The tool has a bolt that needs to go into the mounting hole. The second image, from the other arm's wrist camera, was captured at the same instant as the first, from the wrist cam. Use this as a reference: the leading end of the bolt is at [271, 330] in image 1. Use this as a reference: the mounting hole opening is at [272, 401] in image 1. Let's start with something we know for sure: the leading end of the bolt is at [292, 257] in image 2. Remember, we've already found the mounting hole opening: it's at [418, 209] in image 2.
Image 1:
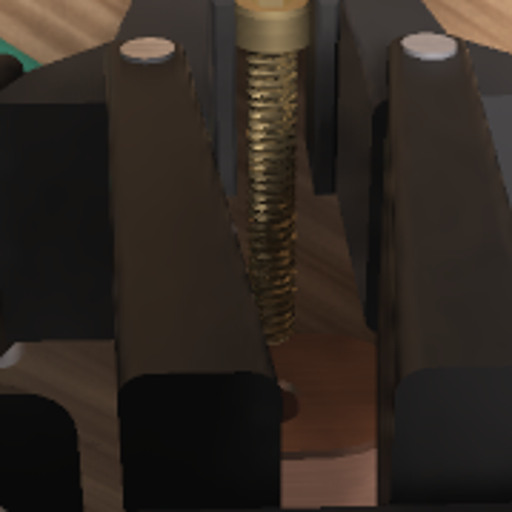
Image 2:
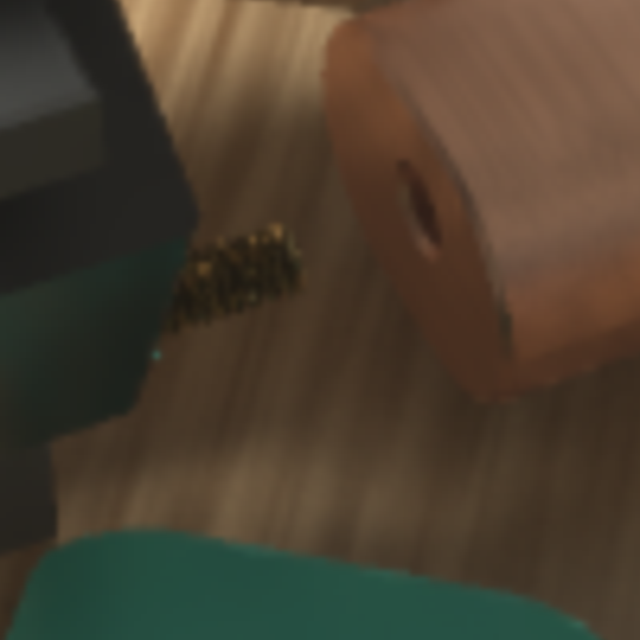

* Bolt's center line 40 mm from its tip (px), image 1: [271, 36]
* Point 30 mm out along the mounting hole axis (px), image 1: [267, 198]
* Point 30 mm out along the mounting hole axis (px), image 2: [55, 337]
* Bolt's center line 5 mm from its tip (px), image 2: [231, 277]
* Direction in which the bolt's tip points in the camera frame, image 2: [0.92, -0.32, 0.25]
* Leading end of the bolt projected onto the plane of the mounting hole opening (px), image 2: [417, 213]
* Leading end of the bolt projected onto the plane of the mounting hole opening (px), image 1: [273, 398]
